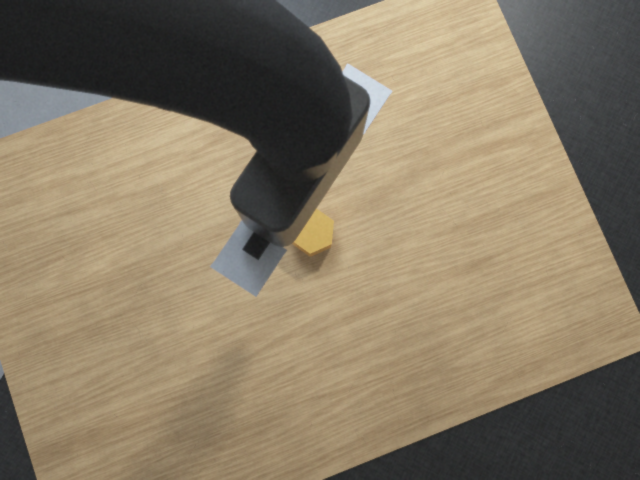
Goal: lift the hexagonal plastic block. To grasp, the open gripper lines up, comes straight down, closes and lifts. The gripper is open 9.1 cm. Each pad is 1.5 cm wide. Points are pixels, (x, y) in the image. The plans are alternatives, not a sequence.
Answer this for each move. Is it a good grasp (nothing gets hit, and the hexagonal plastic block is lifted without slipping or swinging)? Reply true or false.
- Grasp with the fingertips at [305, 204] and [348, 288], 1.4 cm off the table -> true
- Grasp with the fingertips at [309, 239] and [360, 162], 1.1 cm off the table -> false
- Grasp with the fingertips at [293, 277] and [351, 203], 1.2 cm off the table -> true
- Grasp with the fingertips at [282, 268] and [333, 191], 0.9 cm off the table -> true
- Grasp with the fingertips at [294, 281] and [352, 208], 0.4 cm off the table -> true
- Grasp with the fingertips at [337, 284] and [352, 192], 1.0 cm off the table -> false
